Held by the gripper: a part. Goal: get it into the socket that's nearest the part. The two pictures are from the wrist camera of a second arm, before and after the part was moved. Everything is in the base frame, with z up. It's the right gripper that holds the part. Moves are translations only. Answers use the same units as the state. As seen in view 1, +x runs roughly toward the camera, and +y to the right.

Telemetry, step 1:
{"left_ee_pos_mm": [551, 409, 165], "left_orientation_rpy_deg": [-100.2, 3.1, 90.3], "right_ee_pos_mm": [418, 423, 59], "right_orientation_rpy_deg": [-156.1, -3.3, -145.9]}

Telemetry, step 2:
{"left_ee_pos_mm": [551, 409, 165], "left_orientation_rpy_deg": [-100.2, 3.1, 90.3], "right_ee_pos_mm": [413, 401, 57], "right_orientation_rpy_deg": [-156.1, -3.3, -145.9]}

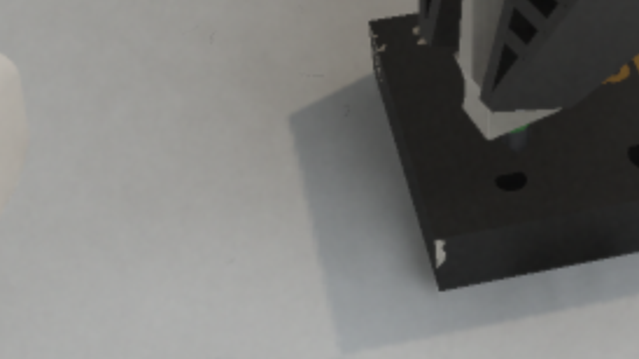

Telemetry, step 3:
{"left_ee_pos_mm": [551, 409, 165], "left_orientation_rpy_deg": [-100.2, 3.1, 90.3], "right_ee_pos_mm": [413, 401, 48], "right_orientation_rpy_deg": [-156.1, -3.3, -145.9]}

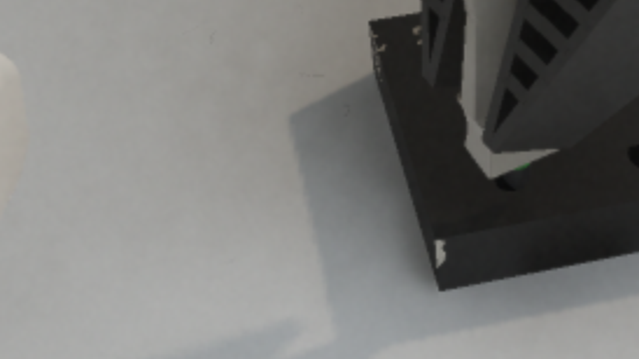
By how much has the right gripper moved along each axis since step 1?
[-5, -22, -11]

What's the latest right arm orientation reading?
[-156.1, -3.3, -145.9]

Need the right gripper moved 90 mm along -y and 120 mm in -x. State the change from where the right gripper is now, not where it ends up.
[-120, -90, 0]
